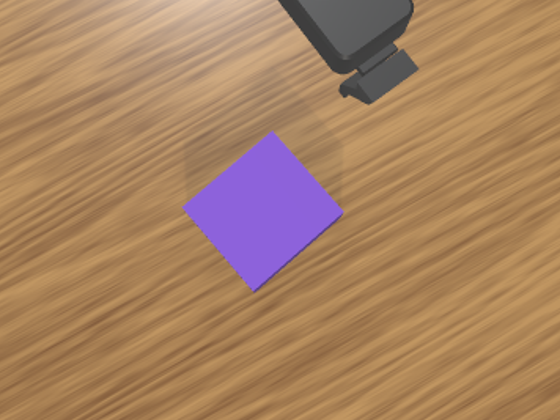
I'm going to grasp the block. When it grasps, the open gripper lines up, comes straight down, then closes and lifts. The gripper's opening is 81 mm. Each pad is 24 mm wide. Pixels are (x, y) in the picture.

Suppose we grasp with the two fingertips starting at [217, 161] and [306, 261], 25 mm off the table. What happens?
It's held firmly, and lifts cleanly.
